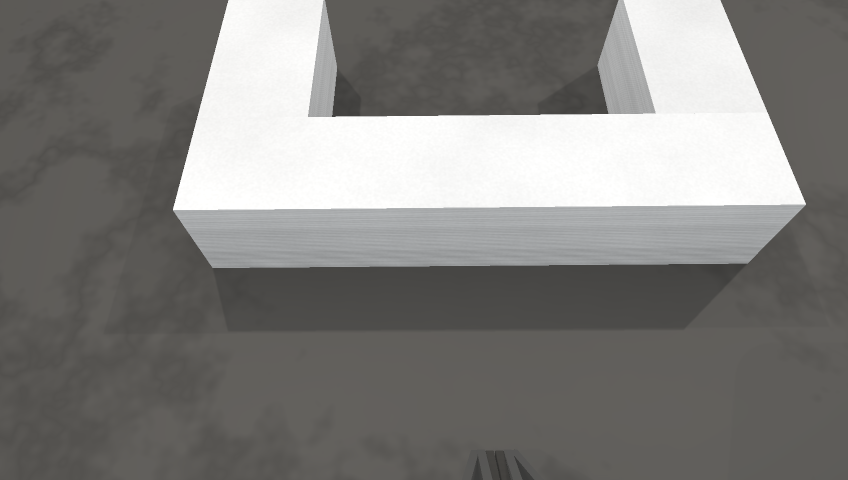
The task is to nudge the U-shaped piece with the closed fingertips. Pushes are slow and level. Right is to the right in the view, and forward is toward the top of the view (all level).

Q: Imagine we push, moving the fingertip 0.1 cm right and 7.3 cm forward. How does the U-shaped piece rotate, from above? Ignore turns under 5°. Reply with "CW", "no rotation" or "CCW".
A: no rotation

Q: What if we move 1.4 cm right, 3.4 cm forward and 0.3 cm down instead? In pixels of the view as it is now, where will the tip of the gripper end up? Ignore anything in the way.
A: (543, 315)

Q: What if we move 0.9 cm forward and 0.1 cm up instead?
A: (491, 423)
